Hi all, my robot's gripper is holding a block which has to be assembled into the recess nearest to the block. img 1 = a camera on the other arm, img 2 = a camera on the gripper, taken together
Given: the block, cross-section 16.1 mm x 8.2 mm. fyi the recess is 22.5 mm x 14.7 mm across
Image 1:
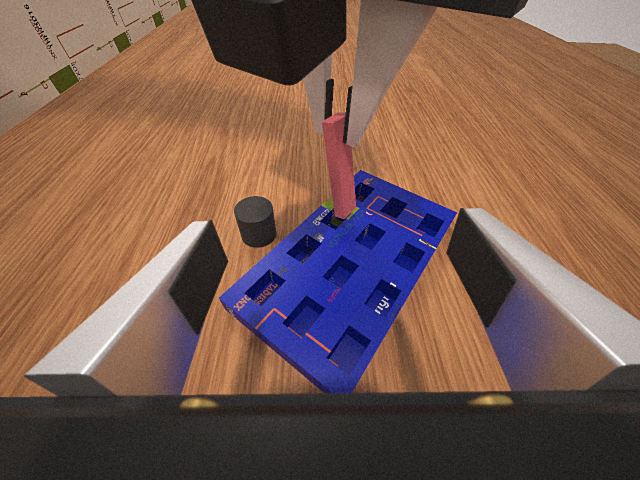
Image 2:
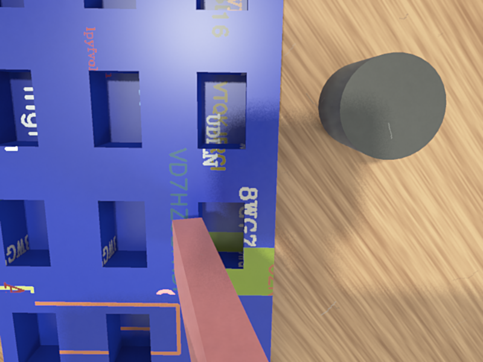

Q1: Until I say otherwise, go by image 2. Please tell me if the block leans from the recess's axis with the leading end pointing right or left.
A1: Left

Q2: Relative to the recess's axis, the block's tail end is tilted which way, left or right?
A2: Right

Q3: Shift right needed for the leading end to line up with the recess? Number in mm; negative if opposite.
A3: 9.4

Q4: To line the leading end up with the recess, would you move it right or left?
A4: Right
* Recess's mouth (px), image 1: [335, 217]
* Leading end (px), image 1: [345, 212]
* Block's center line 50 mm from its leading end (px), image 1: [338, 146]
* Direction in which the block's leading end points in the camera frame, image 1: [0.15, 0.76, 0.64]
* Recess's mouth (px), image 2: [221, 236]
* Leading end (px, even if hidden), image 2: [187, 244]
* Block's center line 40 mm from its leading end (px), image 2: [213, 329]
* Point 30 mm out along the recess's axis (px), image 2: [215, 280]
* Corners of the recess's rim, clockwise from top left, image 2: [198, 201], [244, 202], [243, 269], [198, 268]
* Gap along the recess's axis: 12.0 mm
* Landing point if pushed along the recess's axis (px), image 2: [192, 230]
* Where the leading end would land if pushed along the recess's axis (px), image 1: [344, 223]
